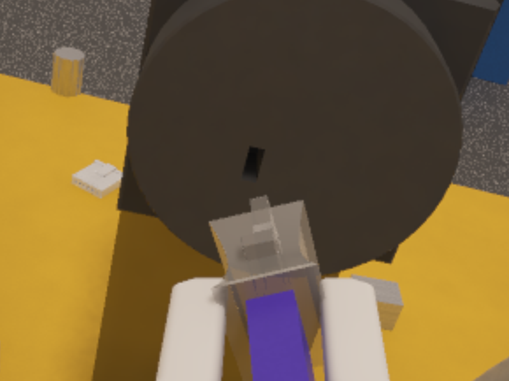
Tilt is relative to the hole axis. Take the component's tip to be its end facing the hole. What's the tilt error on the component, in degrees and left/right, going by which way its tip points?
5° left
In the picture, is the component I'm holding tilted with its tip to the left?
Yes
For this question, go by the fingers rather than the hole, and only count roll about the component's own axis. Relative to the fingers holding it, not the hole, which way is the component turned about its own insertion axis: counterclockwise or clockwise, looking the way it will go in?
Counterclockwise
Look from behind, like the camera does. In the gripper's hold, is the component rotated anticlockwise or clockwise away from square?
It's rotated anticlockwise by 12 degrees.
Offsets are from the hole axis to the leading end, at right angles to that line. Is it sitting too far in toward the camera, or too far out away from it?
Too far in toward the camera
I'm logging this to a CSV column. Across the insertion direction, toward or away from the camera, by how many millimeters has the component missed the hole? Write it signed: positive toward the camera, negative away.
3.8
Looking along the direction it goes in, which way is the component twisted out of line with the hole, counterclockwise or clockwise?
It's twisted 26° counterclockwise out of line.
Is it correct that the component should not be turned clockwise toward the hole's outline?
No
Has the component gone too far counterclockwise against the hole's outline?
Yes
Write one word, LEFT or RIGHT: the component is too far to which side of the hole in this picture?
RIGHT
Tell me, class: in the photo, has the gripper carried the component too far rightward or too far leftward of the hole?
It has carried it too far rightward.
